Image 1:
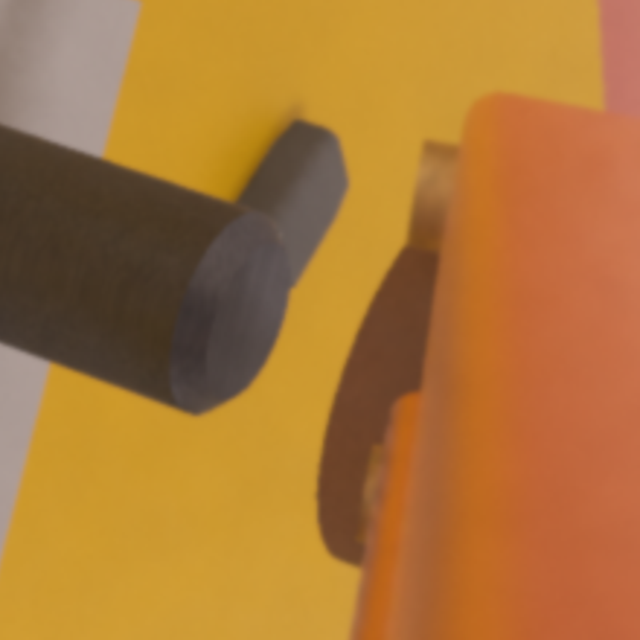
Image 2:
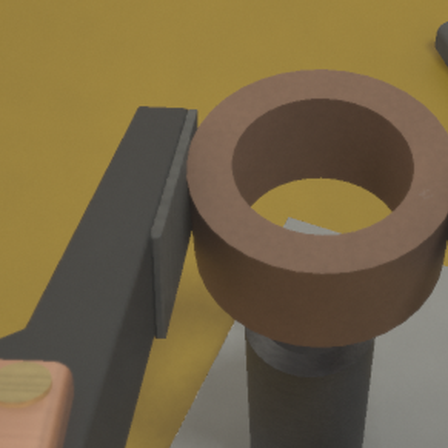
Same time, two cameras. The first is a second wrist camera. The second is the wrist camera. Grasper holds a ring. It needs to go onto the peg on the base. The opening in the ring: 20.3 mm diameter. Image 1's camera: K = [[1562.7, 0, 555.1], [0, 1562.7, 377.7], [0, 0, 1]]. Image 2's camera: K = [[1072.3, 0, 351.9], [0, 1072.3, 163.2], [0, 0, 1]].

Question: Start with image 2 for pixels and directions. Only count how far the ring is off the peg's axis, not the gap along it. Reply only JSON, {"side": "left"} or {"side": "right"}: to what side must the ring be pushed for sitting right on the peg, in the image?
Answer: {"side": "left"}
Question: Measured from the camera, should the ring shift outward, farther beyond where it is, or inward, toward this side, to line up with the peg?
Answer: Inward
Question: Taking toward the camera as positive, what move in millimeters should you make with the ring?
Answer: 0.8 mm
